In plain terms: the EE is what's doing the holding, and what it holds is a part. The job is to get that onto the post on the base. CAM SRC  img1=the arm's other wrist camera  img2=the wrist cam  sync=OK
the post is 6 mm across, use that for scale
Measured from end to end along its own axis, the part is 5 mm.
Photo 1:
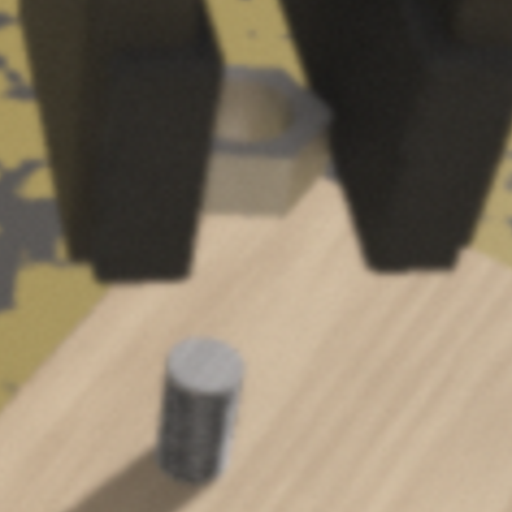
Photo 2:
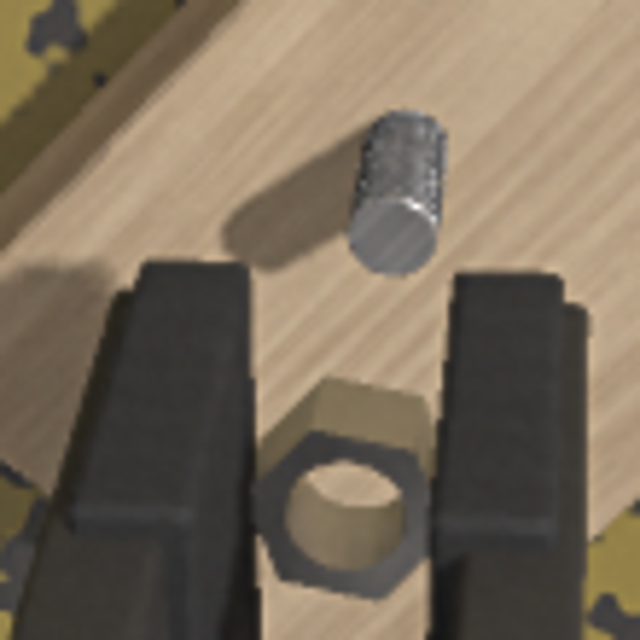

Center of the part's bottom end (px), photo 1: (237, 170)
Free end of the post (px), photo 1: (205, 363)
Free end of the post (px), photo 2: (392, 238)
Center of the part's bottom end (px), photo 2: (358, 456)
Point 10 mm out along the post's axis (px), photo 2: (377, 334)
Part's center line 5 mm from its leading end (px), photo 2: (346, 515)
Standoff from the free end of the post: 19.9 mm
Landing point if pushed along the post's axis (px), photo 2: (390, 250)
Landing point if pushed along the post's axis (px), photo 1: (206, 372)

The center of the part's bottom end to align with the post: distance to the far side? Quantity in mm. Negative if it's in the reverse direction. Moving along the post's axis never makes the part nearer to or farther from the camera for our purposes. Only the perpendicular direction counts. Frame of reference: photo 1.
0.9

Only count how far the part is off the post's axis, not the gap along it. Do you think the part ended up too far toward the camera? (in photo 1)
Yes
